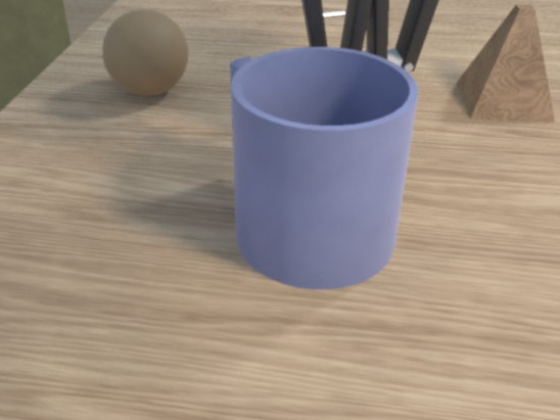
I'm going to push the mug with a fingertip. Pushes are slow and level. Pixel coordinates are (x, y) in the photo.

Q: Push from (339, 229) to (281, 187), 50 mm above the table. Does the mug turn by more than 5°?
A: Yes.

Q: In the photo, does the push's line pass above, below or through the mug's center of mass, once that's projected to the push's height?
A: Below it
